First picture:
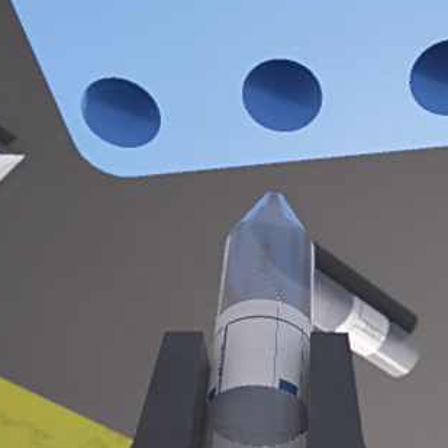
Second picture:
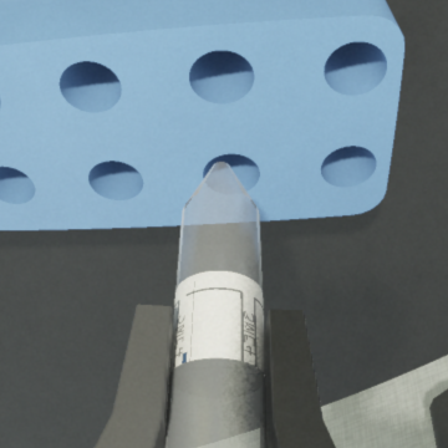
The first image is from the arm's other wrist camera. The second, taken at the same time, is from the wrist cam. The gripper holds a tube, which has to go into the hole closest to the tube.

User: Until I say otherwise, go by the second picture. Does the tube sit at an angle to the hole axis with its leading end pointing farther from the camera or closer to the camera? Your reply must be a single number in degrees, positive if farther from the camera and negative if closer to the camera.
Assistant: 0

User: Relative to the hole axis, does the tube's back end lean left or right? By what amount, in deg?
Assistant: Left, 1°
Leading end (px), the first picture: (273, 200)
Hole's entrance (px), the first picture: (282, 96)
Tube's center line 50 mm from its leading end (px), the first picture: (261, 376)
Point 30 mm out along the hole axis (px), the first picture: (275, 170)
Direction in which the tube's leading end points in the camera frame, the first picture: [0.00, -0.80, 0.61]
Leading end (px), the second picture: (221, 168)
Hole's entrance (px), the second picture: (221, 77)
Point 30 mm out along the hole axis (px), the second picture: (221, 141)
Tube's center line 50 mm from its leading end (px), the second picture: (218, 339)
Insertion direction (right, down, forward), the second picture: [0.03, -0.63, 0.77]
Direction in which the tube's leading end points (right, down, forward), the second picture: [0.04, -0.63, 0.77]
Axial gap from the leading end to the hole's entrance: 40.6 mm
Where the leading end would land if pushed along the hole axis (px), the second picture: (221, 77)
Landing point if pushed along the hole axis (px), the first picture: (282, 96)
